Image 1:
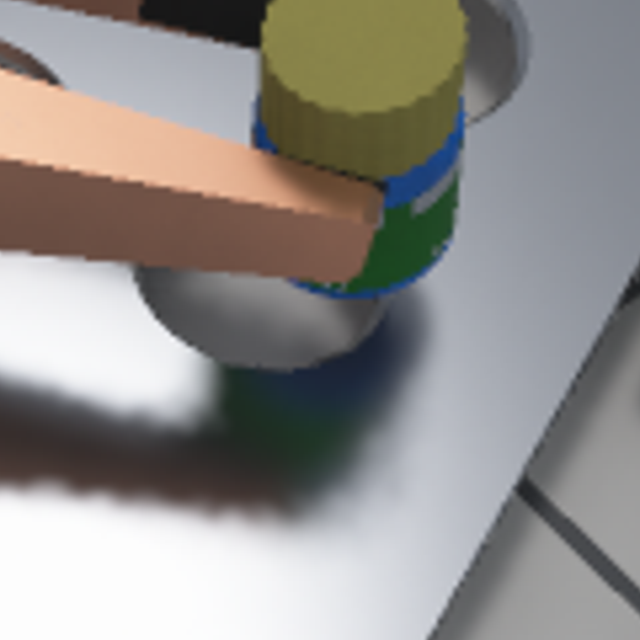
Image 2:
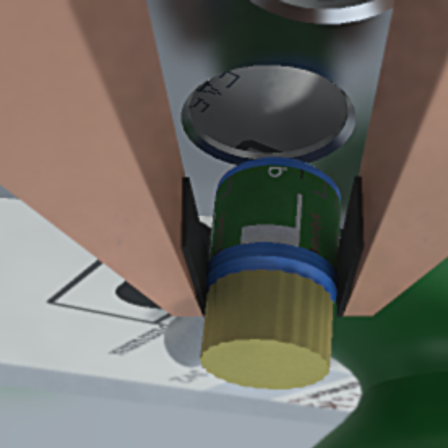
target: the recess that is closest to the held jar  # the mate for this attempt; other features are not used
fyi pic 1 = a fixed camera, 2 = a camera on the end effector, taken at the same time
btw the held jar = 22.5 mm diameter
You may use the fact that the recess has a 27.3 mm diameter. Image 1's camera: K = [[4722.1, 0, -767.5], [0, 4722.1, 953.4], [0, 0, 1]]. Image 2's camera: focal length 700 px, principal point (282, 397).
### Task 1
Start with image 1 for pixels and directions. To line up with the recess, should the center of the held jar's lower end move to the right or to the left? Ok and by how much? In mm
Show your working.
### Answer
Leading end at (351, 227), recess at (261, 264)
Gap along the axis ≈ 8.0 mm
Pushed straight in, it lands at (337, 271)
Its miss has a component of 75.0 px to the right
Scale that way ≈ 8.92 px/mm
Offset = 75.0 / 8.92 = 8.4 mm
Final answer: 8.4 mm left
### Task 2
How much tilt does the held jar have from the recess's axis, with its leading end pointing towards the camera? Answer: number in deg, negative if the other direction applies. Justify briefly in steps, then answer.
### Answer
If it were straight, the held jar would be seen about 40° from end-on
It's seen about 36° from end-on
Its back end leans 40 - 36 = 4° nearer to the camera, so its leading end points further from the camera
Final answer: -4
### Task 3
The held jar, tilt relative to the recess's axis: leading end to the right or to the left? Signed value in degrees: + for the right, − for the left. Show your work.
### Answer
Leading end at (351, 227)
30 mm back along its center line: (361, 60)
If it were straight, that would be at (406, 50)
The difference has a component of 40.6 px to the left
At about 9.52 px/mm, that's 40.6 / 9.52 = 4.3 mm
Its back end leans asin(4.3 / 30) = 8° that way, so its leading end points to the right
Final answer: 8
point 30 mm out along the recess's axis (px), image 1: (311, 92)
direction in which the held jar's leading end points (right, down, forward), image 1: [0.17, 0.46, 0.87]
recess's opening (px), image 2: (268, 123)
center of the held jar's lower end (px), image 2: (279, 190)
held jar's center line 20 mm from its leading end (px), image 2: (271, 288)
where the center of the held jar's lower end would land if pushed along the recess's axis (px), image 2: (278, 150)
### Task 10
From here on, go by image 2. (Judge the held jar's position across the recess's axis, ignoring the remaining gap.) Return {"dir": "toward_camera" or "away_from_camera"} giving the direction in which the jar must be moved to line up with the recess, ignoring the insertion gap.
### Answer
{"dir": "toward_camera"}
